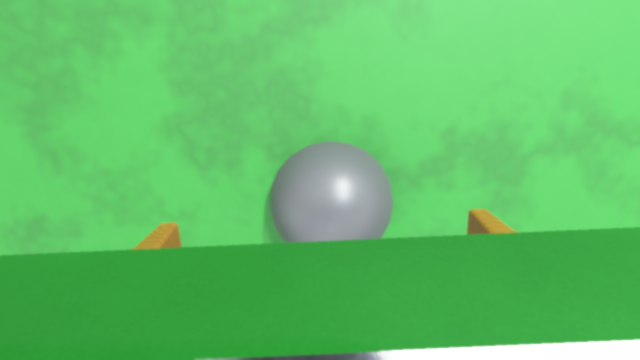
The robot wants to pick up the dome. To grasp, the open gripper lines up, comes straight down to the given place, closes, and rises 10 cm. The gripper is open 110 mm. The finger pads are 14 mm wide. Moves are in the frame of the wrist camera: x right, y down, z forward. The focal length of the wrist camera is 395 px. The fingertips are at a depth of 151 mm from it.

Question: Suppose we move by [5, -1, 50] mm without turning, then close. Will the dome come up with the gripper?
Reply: No

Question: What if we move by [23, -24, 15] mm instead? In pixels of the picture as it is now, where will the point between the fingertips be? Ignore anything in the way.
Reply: [378, 169]

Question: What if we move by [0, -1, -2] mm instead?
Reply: [323, 231]

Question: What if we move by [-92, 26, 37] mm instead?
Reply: [130, 276]

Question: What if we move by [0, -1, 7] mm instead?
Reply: [323, 226]
